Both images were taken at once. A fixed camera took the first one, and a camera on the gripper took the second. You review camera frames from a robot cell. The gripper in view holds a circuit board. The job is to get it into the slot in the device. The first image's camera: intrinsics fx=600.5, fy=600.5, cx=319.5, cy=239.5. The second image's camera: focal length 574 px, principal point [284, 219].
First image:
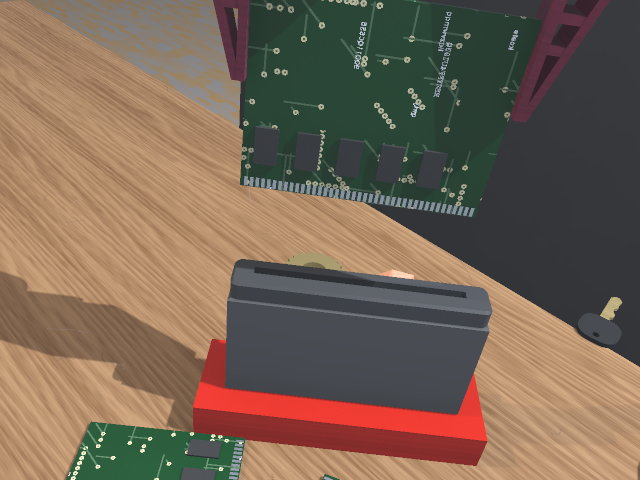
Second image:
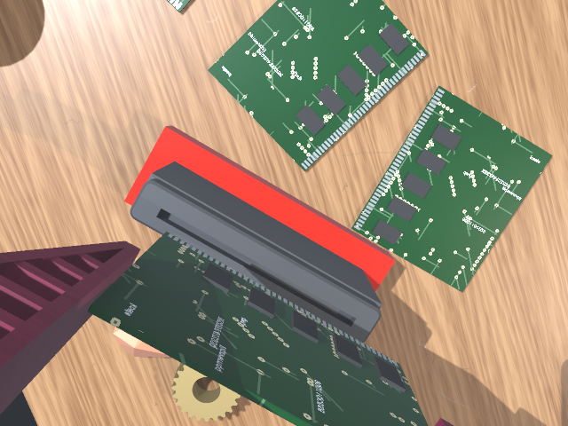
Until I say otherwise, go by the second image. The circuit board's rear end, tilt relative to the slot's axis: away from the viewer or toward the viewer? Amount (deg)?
toward, 1 degree
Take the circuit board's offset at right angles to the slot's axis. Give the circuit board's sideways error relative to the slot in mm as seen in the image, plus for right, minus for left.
+9.1 mm
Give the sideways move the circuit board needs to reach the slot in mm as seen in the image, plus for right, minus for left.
-9.1 mm
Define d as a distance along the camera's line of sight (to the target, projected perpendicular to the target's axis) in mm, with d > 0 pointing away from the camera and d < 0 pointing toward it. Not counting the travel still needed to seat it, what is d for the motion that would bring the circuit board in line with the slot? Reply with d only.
1.7
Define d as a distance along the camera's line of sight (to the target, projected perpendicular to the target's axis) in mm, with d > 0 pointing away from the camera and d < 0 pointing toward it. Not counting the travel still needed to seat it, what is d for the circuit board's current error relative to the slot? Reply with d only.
-1.7
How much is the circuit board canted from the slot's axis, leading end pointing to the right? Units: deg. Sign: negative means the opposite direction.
1
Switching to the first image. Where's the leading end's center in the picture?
[358, 200]
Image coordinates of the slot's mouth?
[360, 282]
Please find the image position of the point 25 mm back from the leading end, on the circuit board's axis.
[370, 136]
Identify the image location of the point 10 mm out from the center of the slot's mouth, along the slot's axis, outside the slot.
[364, 263]
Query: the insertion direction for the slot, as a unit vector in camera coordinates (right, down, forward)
[-0.11, 0.80, 0.59]
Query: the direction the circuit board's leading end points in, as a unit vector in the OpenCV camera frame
[-0.13, 0.80, 0.59]
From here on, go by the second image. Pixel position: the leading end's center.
[284, 300]
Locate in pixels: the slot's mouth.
[258, 268]
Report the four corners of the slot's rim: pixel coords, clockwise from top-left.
[161, 208], [356, 318], [351, 326], [156, 216]
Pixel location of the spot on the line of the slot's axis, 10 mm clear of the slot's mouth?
[257, 276]
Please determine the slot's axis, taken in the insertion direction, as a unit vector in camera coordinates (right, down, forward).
[-0.02, -0.19, 0.98]
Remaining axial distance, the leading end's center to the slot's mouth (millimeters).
42.0 mm
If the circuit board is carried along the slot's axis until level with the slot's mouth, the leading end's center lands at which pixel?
[282, 264]
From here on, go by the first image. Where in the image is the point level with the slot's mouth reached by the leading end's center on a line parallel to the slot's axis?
[342, 290]
